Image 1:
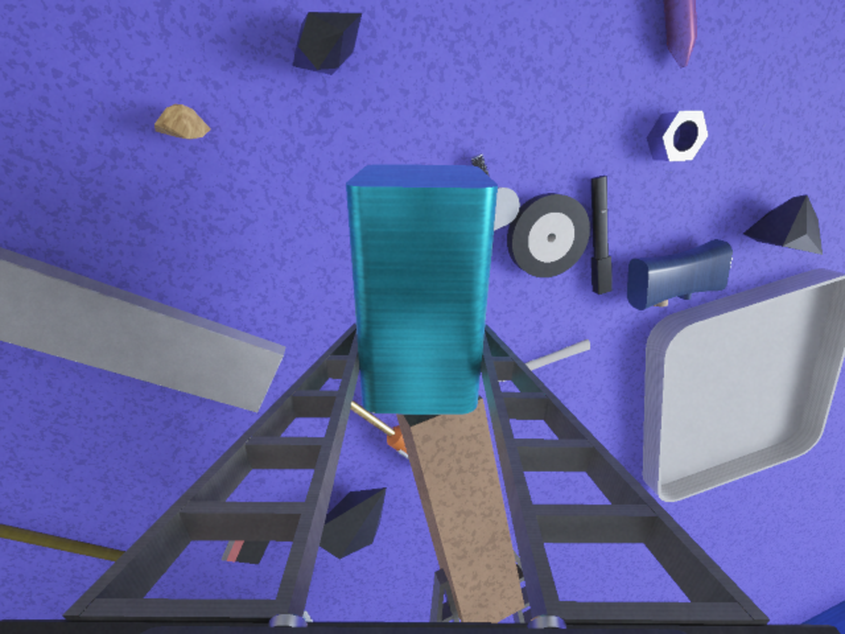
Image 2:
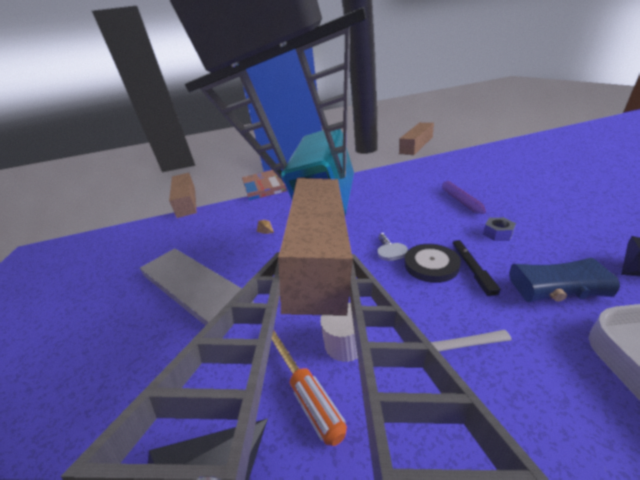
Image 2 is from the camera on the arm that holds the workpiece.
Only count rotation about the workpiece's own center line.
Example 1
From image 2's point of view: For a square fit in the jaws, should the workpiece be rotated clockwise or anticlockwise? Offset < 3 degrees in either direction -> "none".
none
